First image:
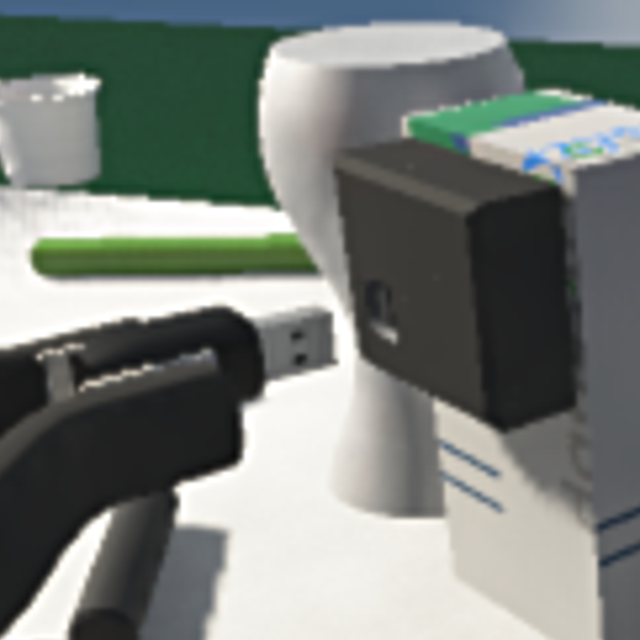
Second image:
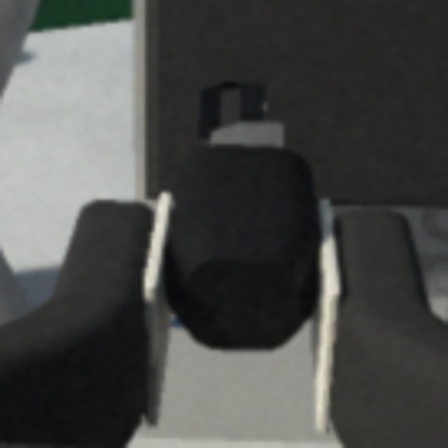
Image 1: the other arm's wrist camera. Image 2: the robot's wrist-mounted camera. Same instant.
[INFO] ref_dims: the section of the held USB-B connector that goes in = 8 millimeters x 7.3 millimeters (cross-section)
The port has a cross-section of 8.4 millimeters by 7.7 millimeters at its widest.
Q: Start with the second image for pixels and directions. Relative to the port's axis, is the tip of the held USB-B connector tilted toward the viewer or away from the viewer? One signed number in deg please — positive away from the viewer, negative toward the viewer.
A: 2
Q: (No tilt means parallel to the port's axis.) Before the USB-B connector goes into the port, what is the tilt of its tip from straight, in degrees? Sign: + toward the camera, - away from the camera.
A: -2°
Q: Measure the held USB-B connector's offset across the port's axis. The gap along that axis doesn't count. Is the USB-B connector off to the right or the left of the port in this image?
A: The right
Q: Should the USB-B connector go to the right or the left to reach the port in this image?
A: The left
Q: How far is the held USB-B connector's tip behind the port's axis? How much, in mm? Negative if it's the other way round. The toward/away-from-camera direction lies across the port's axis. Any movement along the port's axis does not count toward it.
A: 0.4
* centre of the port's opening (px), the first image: (379, 307)
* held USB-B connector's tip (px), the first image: (323, 331)
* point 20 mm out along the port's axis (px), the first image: (252, 342)
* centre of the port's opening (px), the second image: (230, 116)
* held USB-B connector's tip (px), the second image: (246, 156)
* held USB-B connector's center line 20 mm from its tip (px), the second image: (243, 236)
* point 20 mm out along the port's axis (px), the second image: (224, 190)
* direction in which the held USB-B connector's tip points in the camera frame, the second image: [-0.01, -0.27, 0.96]
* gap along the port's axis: 10.3 mm
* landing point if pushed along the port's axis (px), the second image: (247, 121)
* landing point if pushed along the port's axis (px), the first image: (386, 314)
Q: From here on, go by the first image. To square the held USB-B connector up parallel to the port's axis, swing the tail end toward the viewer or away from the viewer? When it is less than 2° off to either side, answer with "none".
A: none
